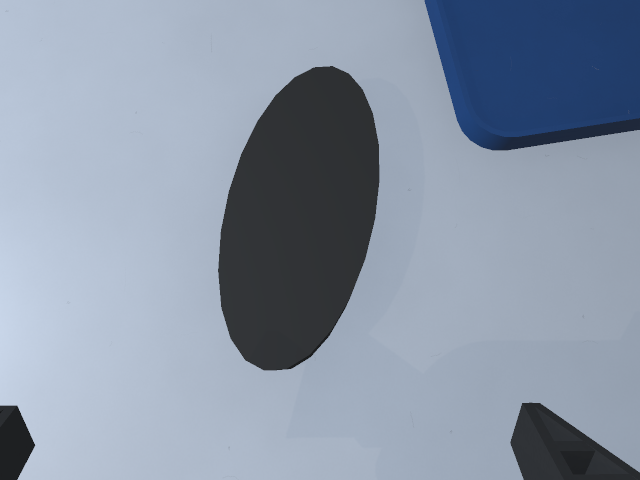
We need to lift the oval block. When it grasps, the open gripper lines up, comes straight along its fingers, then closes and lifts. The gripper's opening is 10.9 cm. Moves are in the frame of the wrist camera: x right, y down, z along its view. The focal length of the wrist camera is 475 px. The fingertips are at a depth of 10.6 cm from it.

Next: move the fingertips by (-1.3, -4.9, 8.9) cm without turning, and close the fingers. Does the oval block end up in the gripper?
Yes.

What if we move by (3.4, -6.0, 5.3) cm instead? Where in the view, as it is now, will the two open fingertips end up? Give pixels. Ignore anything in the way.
(226, 183) and (550, 183)
